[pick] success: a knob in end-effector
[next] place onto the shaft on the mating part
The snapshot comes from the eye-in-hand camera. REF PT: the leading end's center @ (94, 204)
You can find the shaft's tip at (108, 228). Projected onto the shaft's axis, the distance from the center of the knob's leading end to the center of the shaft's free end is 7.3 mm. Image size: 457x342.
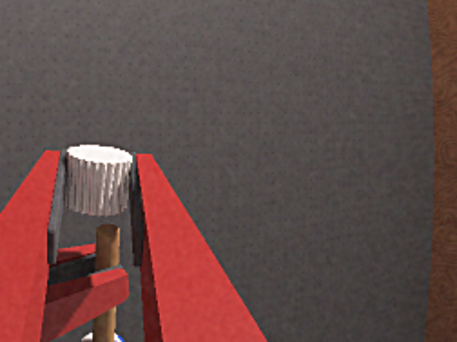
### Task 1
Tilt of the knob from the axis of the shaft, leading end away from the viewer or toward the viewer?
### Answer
Toward
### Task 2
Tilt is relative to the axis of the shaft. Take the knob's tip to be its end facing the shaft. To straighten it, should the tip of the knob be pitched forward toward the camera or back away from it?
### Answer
The tip should be pitched back away from the camera.
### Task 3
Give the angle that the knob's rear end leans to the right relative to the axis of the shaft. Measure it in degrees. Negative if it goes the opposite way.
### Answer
4
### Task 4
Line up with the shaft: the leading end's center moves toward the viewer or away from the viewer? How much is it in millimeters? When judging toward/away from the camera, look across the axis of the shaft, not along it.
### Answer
0 mm
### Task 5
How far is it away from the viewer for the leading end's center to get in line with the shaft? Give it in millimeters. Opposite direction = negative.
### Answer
0
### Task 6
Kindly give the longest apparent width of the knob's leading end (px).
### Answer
59 px
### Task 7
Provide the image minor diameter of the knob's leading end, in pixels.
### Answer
20 px
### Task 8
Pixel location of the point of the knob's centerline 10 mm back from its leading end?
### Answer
(98, 168)
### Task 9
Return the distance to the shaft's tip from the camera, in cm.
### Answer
16.8 cm
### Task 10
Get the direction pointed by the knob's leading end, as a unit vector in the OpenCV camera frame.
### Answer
[-0.11, 0.97, 0.20]
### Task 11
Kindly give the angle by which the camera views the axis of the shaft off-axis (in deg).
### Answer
59°
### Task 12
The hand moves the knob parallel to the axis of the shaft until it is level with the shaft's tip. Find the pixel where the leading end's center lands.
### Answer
(93, 228)
